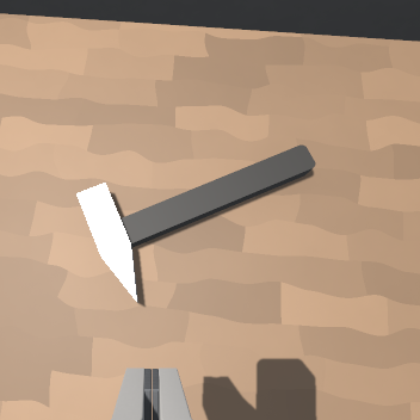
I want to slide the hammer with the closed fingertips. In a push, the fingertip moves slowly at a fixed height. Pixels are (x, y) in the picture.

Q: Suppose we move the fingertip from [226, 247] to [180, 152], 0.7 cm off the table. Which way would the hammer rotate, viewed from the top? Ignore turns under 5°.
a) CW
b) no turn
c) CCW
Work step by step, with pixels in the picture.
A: In the picture, it goes mostly up.
The center of mass is at [121, 230].
The push's line passes right of the center of mass.
Pushing up, right of the center of mass, turns it counterclockwise.
Answer: c
